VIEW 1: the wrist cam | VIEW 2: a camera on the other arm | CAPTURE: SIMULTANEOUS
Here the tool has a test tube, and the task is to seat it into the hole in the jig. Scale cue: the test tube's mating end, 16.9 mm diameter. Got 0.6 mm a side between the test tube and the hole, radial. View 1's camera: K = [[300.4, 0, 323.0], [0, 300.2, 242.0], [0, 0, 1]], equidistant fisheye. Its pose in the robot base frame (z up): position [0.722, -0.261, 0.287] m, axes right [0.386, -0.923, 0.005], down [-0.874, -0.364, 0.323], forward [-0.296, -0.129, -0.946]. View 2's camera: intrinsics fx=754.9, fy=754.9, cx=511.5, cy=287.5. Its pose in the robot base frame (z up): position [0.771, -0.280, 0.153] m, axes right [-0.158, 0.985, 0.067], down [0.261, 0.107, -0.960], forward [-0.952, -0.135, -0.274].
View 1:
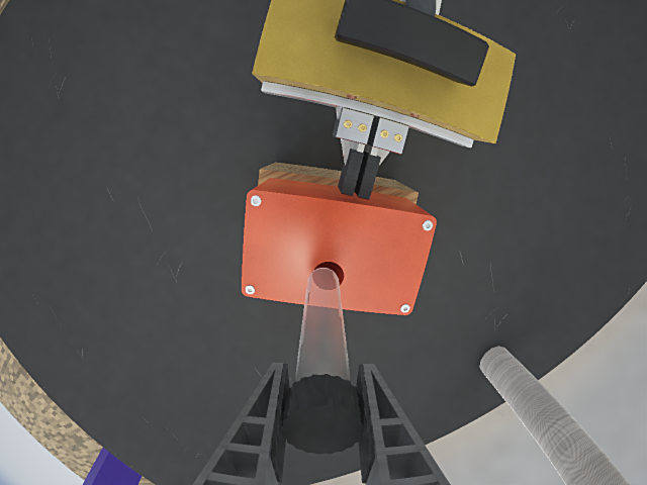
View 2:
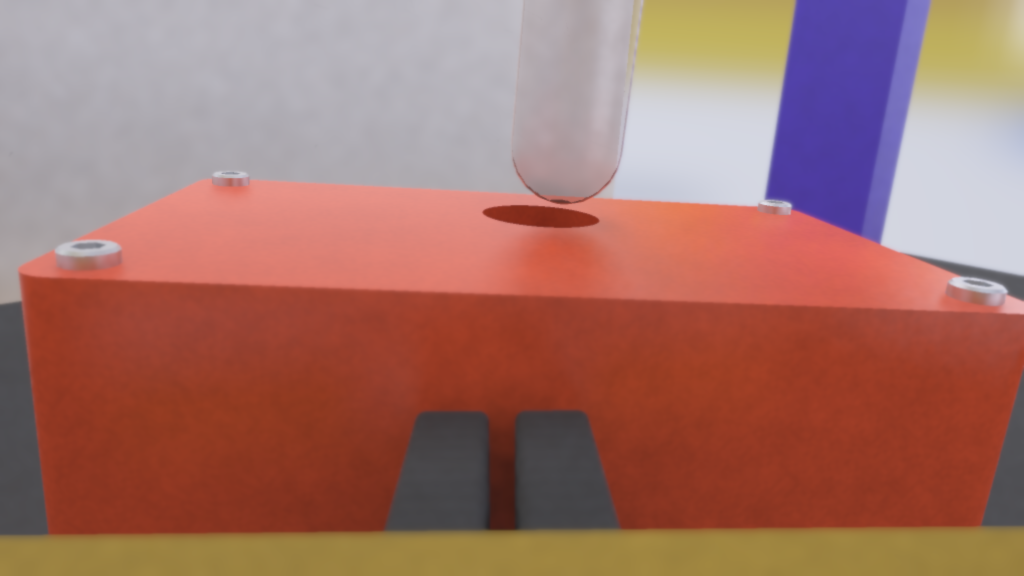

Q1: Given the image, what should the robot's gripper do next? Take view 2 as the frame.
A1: Tilt the test tube's tail end 3.4° further from the camera, pivoting on its leading end. Shift the test tube 2.8 mm to the left and 0.6 mm nearer to the camera. Then slide it straight in.
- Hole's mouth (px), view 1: (328,276)
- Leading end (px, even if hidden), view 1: (323,277)
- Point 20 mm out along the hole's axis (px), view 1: (329,292)
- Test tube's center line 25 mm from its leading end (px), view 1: (323,296)
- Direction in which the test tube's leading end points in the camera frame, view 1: [0.00, -0.26, 0.97]
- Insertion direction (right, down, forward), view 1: [-0.01, -0.32, 0.95]
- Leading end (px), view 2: (560,201)
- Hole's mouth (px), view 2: (540,215)
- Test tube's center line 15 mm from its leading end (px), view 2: (571,102)
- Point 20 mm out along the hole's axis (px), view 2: (551,81)
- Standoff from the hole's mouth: 2.3 mm
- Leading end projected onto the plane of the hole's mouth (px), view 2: (559,216)
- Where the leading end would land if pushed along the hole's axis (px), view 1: (323,275)
